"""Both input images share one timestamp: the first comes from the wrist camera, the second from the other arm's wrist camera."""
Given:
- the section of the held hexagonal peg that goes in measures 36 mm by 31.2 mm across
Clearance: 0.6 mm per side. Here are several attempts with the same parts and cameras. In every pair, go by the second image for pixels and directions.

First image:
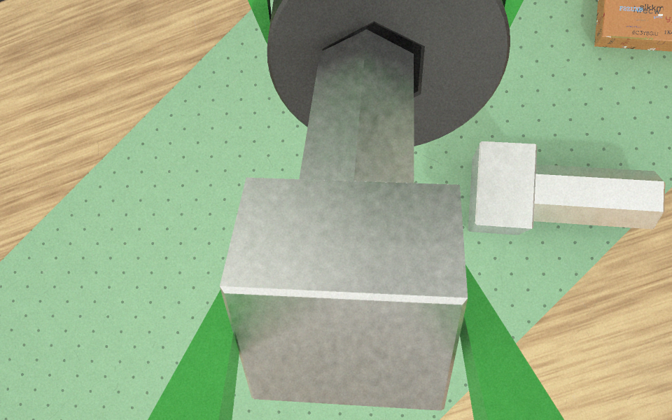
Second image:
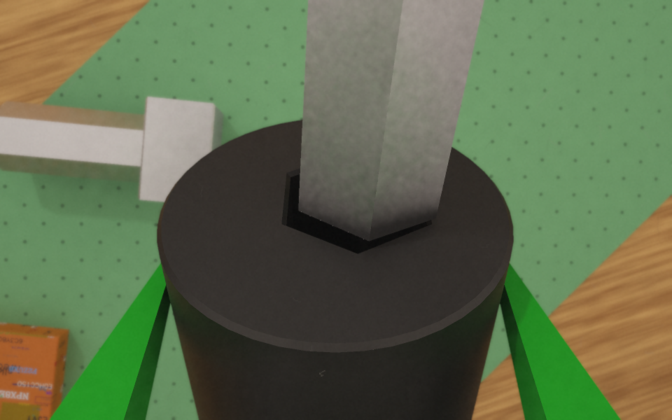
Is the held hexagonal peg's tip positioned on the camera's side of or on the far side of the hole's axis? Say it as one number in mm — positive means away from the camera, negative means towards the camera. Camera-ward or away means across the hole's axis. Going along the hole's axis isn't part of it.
-0.4
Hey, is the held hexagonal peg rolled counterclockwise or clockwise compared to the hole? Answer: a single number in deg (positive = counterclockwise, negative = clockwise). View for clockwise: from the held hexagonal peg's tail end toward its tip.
0

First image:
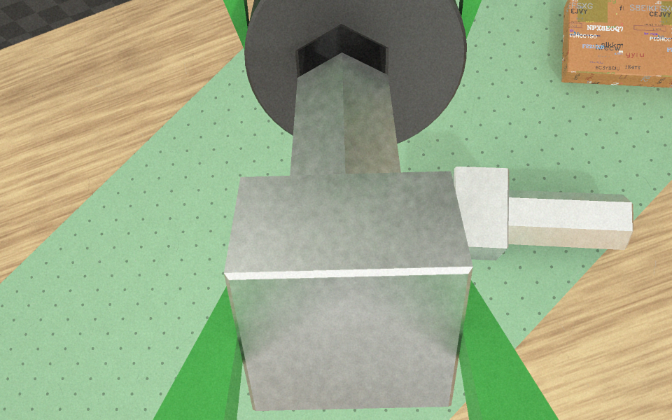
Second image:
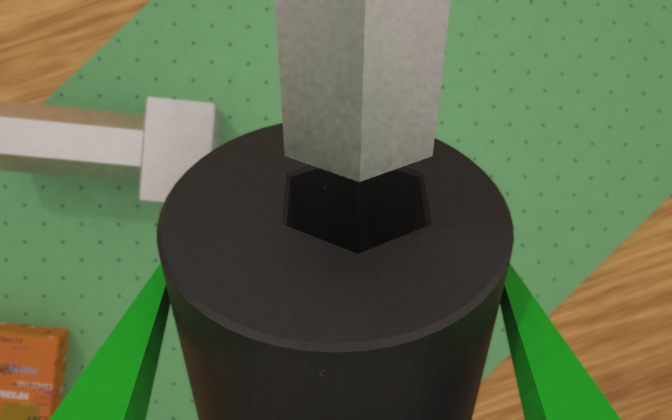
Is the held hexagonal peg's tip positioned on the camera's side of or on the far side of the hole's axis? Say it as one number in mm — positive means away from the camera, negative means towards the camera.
0.0
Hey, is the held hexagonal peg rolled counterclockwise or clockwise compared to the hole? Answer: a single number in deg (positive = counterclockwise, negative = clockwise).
0

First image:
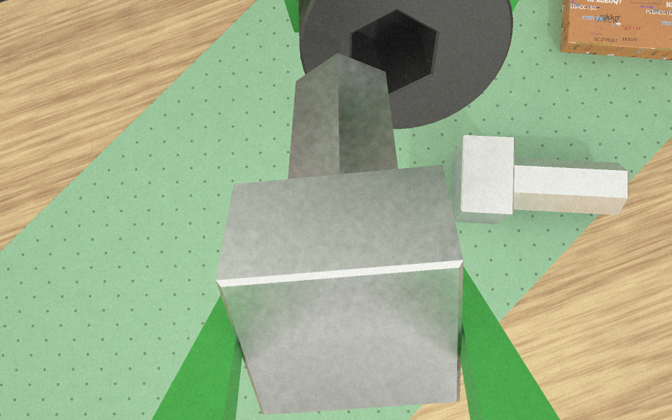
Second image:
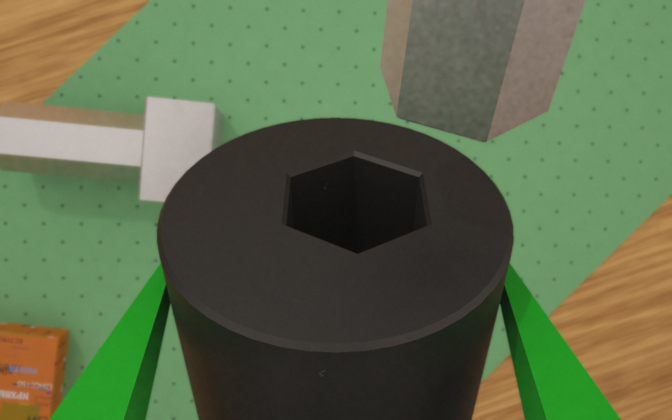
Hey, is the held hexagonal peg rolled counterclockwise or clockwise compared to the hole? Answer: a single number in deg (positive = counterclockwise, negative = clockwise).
+7

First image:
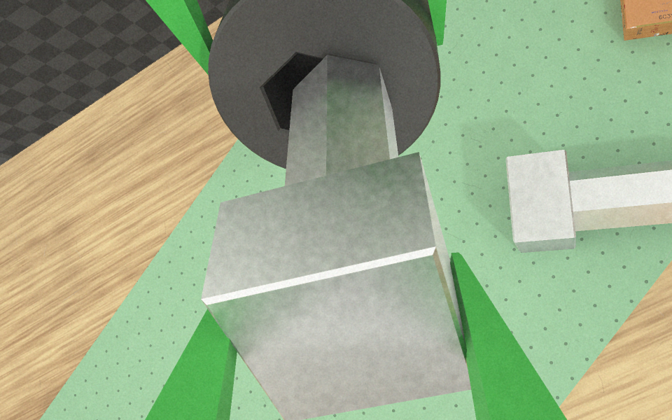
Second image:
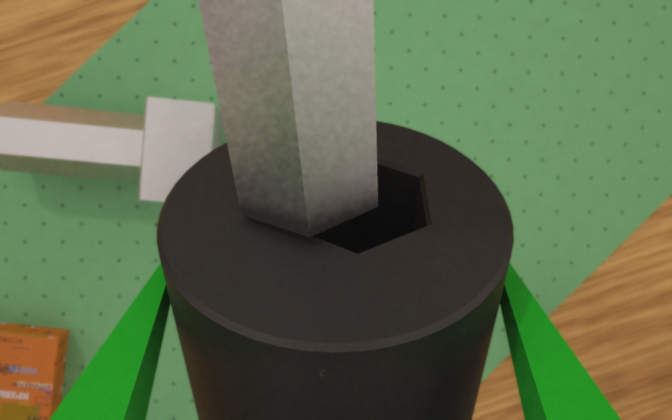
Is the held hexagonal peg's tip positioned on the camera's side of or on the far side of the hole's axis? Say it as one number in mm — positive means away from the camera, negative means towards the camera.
+0.8
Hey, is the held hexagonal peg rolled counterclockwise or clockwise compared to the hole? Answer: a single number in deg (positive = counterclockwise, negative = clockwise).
+1

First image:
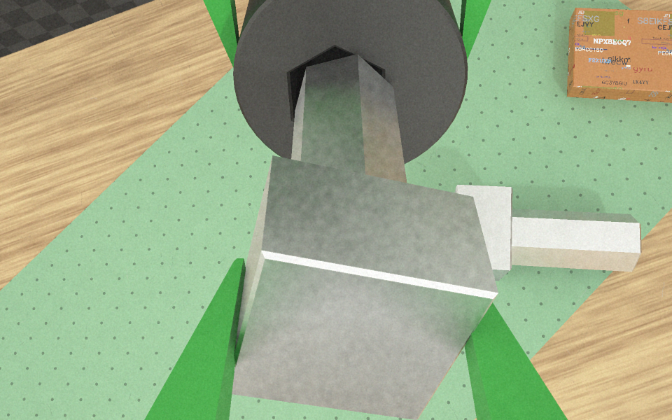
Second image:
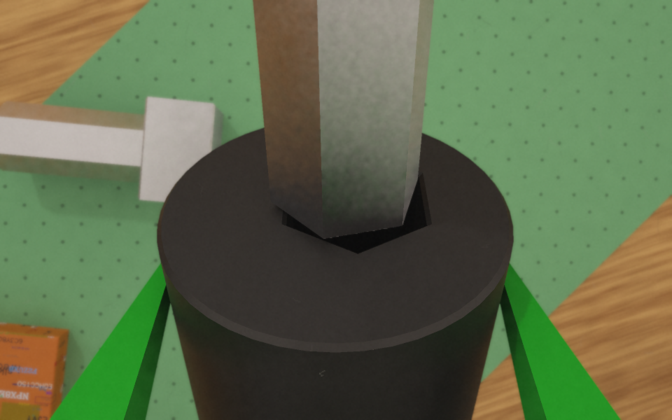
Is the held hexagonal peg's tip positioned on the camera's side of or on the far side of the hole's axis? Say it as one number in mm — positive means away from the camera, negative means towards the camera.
0.0
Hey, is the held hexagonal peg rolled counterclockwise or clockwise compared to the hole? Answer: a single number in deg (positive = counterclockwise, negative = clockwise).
-17
